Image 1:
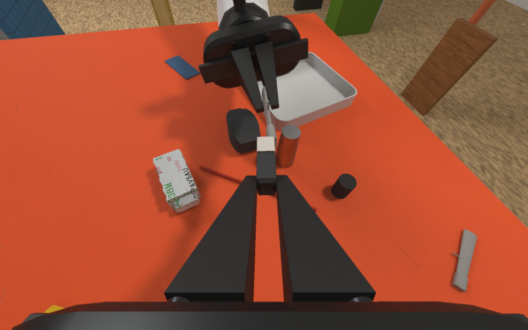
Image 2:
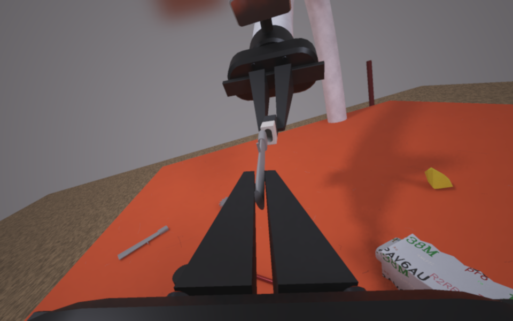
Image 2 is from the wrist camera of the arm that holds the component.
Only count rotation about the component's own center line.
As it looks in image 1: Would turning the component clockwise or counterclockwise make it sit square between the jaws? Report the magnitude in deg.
11° counterclockwise

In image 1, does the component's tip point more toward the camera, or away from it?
Toward

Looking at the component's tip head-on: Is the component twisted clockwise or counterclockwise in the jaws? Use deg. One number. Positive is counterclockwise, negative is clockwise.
-11
